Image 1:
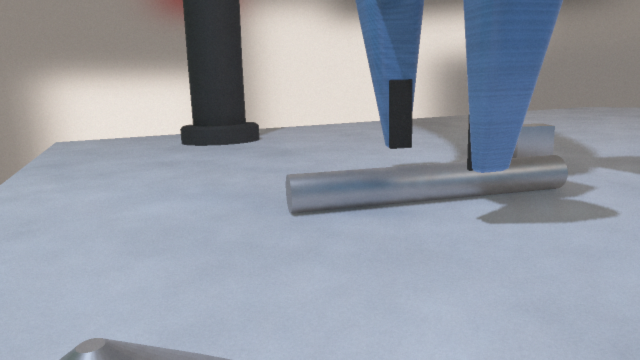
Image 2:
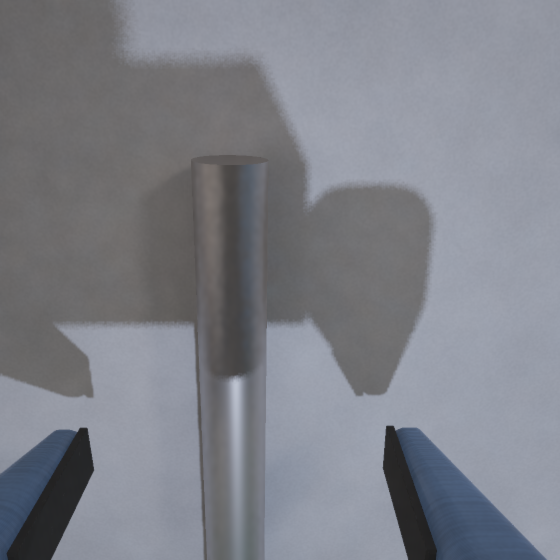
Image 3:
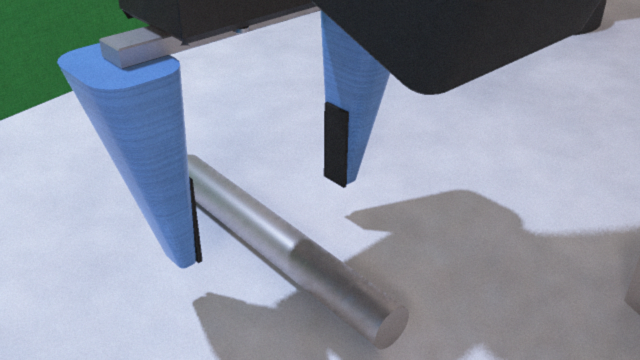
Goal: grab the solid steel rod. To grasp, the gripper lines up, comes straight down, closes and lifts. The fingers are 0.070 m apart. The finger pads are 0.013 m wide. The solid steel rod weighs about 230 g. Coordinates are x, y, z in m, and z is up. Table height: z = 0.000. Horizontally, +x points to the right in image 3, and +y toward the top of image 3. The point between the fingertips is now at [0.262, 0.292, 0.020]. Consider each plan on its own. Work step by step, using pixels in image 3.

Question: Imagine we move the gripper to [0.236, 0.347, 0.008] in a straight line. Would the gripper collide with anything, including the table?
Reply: Path of the gripper's tip: [268, 215] to [222, 167]
Height above the table: 0.020 m to 0.008 m
Nothing is in the way.
Answer: No

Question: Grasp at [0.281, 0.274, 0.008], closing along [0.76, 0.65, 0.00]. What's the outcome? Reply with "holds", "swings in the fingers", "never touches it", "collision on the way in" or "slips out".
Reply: Open fingertips: [241, 312] and [381, 233]
Their height above the table: 0.008 m
Way in: clear.
The fingers overlap it by 0.009 m from their tips.
Width at the pads: 0.016 m
Once gripped, the pads press on it about 5° from head-on.
Weight: about 230 g
Center of mass: [273, 237], 0.026 m horizontally from the middle of where it's gripped
The pads can hold that.
Answer: holds

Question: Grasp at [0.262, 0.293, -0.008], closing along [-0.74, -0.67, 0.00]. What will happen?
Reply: Open fingertips: [201, 307] and [332, 233]
Their height above the table: -0.008 m
Way in: a finger hits the table at [190, 285].
Answer: A finger hits the table on the way in.

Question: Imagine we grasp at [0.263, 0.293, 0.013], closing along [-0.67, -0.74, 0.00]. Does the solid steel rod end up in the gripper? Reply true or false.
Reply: Open fingertips: [204, 270] and [329, 191]
Their height above the table: 0.013 m
Way in: clear.
The fingers overlap it by 0.004 m from their tips.
They meet a corner or a slope.
That's too steep for friction to hold.
Answer: false

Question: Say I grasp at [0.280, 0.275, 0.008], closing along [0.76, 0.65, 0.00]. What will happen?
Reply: Open fingertips: [236, 312] and [377, 233]
Their height above the table: 0.008 m
Way in: clear.
The fingers overlap it by 0.009 m from their tips.
Width at the pads: 0.016 m
Once gripped, the pads press on it head-on.
Weight: about 230 g
Center of mass: [273, 237], 0.025 m horizontally from the middle of where it's gripped
The pads can hold that.
Answer: It's held firmly, and lifts cleanly.

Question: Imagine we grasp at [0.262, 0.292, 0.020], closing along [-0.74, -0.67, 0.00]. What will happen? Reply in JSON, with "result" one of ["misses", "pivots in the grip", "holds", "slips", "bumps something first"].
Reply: Open fingertips: [193, 253] and [333, 182]
Their height above the table: 0.020 m
Way in: clear.
Between the pads: nothing. They close 0.004 m short of it.
Answer: {"result": "misses"}
